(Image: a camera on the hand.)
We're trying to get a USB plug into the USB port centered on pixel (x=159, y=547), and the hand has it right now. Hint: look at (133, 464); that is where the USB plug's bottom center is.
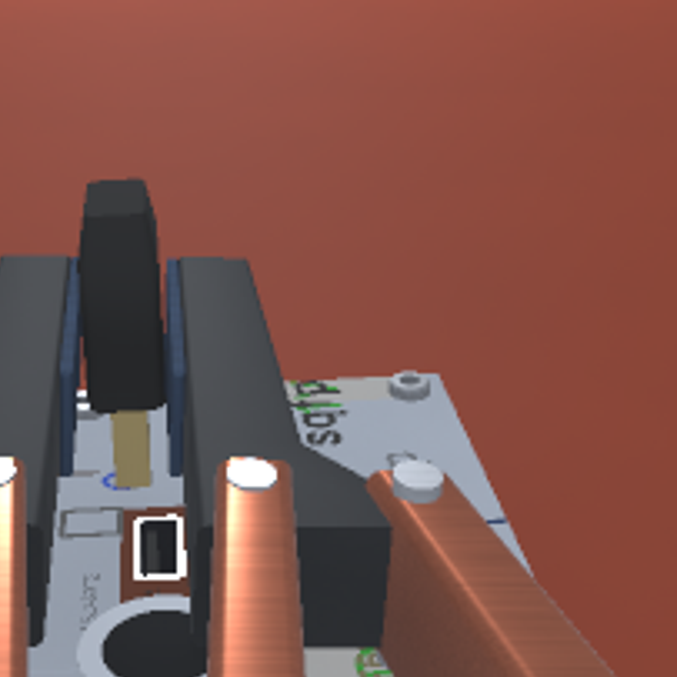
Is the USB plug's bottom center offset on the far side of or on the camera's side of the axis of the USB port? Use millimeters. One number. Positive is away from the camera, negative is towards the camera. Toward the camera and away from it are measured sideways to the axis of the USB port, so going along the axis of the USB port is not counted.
7
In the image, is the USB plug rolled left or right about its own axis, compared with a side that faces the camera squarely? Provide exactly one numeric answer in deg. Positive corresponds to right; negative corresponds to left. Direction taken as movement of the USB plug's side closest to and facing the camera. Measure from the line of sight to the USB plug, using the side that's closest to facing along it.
-2
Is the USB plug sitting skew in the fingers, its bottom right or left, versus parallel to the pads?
right
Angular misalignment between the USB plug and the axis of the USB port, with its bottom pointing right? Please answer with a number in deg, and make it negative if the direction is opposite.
0
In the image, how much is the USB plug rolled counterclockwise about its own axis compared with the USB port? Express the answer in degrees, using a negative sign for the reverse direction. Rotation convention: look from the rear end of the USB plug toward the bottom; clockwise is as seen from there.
0
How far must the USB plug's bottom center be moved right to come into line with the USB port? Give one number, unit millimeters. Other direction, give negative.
3
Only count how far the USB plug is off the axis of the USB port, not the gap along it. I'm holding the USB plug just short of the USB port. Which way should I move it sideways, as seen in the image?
Right.
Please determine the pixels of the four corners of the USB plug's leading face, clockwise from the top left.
(117, 442), (150, 440), (151, 488), (115, 490)
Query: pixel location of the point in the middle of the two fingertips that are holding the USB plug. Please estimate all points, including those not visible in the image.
(123, 302)
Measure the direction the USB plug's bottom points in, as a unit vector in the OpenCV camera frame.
[0.06, 0.96, 0.28]
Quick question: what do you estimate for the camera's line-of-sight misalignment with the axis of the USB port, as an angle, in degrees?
57 degrees
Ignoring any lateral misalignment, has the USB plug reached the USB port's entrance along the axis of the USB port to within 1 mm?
no
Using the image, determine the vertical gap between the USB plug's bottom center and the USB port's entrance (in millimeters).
8 mm
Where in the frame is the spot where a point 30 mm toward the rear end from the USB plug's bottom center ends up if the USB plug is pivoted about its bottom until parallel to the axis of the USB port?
(118, 251)
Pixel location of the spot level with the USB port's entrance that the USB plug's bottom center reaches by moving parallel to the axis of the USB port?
(137, 517)
